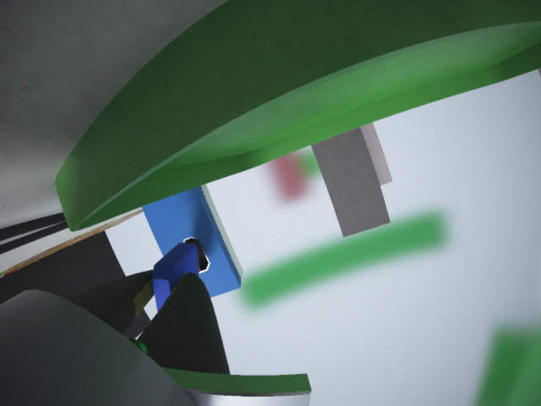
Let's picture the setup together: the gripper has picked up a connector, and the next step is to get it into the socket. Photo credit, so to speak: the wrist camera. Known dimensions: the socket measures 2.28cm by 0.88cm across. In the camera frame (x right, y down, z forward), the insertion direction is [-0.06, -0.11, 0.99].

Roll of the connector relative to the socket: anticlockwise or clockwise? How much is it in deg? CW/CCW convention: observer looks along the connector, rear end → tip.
Clockwise, 24°

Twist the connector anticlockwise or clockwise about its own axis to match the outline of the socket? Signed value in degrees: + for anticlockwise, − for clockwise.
24

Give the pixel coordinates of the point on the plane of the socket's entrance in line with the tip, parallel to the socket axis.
(195, 255)

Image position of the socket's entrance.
(197, 254)

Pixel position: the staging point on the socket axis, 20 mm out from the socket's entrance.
(189, 265)

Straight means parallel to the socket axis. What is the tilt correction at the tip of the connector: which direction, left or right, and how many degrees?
Left, 2°

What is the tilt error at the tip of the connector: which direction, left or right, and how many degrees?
Right, 2°

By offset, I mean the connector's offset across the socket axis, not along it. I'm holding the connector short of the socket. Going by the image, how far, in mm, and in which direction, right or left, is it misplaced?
1.4 mm, left

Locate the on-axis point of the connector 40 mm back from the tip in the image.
(169, 289)

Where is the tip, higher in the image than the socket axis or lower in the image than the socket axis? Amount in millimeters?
Lower, 0.7 mm
